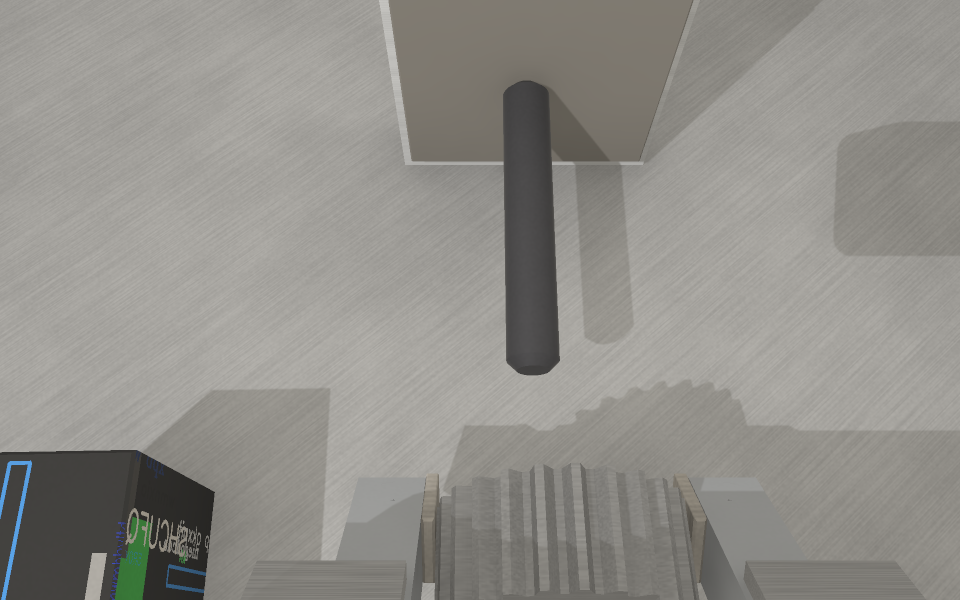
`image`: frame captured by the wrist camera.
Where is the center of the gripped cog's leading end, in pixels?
(559, 509)
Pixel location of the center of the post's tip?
(533, 370)
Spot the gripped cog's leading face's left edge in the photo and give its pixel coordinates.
(450, 512)
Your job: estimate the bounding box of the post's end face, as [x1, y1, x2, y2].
[516, 365, 550, 375]
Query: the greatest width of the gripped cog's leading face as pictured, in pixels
220
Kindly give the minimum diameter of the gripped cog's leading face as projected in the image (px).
73
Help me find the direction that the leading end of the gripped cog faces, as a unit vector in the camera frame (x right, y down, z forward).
[0.00, -0.83, 0.55]
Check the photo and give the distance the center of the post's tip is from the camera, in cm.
15.9 cm
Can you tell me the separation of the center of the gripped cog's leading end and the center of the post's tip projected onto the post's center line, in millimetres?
26.7
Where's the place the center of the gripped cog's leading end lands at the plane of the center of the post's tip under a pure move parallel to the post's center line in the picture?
(554, 371)
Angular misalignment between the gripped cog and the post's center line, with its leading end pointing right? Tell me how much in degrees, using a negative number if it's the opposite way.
-1
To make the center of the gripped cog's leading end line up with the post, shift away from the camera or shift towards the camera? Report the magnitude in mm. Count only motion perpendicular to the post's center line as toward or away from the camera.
0.6 mm towards
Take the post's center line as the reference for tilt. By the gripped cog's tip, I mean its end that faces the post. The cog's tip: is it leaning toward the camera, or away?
away
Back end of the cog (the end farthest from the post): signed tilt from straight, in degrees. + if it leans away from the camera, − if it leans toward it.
-11°
